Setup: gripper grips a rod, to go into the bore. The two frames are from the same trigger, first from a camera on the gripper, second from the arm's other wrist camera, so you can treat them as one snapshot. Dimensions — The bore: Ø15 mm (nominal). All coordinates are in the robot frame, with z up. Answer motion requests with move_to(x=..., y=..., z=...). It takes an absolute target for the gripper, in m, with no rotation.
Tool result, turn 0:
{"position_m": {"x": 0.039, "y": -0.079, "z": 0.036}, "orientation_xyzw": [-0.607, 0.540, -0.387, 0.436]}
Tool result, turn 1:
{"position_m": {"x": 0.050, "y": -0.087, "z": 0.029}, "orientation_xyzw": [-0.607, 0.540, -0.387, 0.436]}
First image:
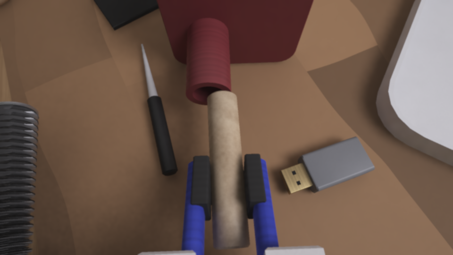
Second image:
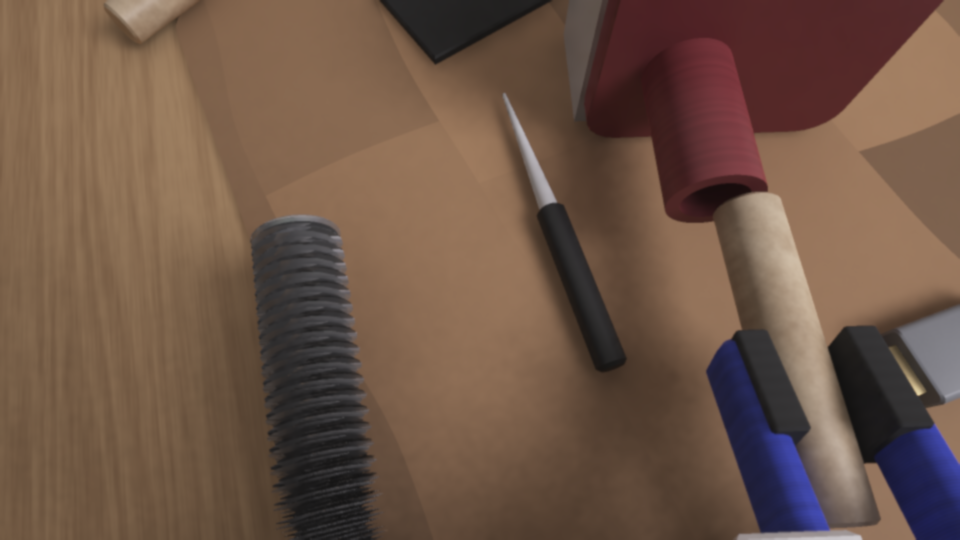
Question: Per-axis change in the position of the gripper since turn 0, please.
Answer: {"x": 0.011, "y": -0.008, "z": -0.007}

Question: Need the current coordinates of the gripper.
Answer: {"x": 0.050, "y": -0.087, "z": 0.029}
